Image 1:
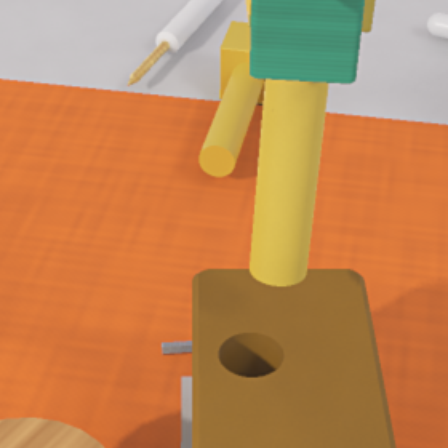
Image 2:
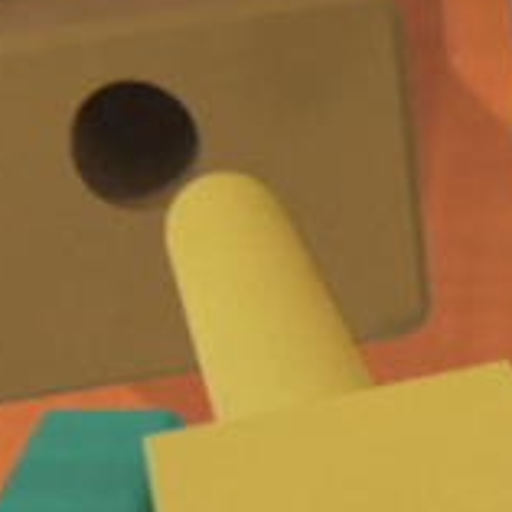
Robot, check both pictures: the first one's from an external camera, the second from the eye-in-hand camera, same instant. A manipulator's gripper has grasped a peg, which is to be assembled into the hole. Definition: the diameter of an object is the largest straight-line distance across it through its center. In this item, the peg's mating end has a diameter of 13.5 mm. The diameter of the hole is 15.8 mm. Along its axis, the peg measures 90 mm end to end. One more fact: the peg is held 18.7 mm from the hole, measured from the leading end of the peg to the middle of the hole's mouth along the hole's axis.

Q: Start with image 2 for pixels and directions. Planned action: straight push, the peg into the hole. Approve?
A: Not yet. Tilt the peg's back end 5 degrees left and 2 degrees up in the image, pivoting on its tip. Move the peg 9.8 mm left and 5.1 mm up in the image. Then push it straight in.
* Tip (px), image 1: [277, 269]
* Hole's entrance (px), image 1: [251, 354]
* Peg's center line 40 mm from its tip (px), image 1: [293, 116]
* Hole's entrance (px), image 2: [135, 147]
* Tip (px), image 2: [226, 232]
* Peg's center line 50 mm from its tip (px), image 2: [311, 446]
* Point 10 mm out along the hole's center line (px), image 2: [134, 169]
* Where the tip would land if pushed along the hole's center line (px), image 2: [219, 186]
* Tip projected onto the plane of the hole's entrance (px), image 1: [274, 329]
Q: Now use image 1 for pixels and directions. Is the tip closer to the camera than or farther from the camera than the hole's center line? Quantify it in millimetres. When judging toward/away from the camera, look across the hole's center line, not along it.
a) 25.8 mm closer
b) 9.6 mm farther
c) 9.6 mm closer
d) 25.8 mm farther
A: b
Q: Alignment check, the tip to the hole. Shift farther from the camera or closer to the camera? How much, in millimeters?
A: Closer, 9.6 mm
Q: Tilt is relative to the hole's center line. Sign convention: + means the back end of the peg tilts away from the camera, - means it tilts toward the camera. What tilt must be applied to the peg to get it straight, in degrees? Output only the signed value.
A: -5
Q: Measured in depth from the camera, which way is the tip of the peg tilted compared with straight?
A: Toward the camera
